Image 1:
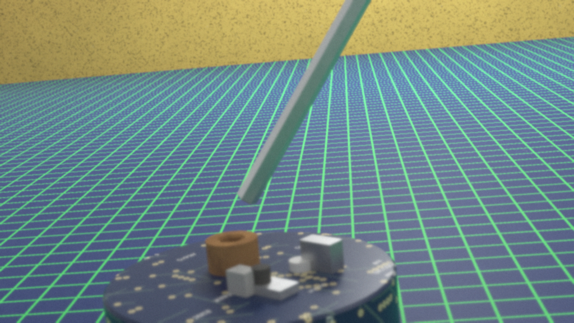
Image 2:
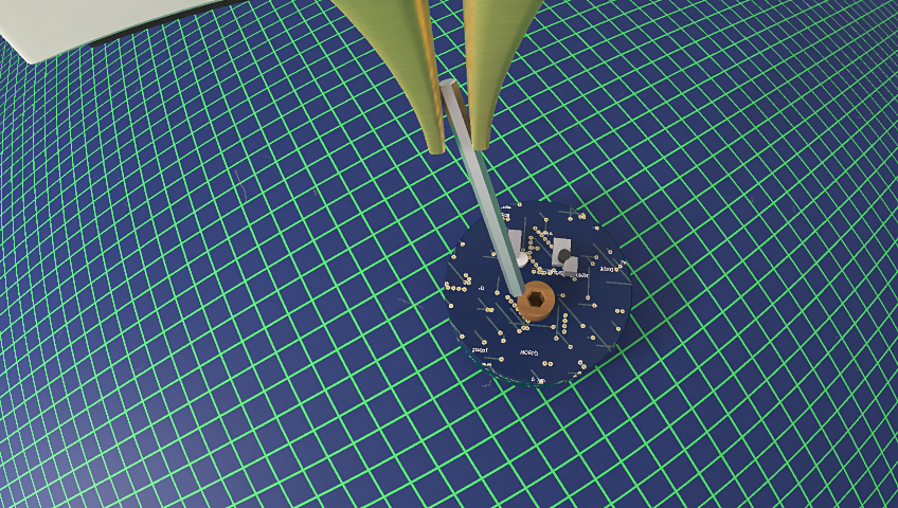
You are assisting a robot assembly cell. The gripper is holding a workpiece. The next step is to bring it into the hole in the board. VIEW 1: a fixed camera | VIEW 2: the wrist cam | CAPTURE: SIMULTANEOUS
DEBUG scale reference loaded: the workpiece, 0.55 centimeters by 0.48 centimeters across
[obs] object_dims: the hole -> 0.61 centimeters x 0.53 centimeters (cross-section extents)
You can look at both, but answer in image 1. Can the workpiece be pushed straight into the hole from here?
Not yet. Tilt the workpiece's top 33° to the left and 7° away from the viewer, pivoting on its bottom. Roll it 11° clockwise, as seen from its top. Move the workpiece 5 mm to the left and 5 mm toward the viewer. Then push it straight in.
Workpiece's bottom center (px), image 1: [246, 199]
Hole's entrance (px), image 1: [231, 238]
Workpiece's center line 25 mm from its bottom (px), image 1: [294, 114]
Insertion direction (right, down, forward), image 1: [0.09, 0.98, 0.20]
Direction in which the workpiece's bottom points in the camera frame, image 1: [-0.48, 0.84, 0.23]
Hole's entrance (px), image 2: [536, 298]
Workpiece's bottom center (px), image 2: [518, 292]
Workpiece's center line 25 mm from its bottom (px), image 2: [498, 234]
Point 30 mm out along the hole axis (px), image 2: [546, 272]
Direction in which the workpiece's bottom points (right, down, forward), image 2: [0.30, 0.74, 0.60]
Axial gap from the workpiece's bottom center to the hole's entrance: 8 mm
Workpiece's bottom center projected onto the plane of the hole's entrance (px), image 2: [516, 298]
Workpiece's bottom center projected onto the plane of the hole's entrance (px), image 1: [249, 230]

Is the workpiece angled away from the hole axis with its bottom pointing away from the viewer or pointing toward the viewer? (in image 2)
Toward

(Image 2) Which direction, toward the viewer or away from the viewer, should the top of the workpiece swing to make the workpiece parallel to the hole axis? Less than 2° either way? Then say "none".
Toward
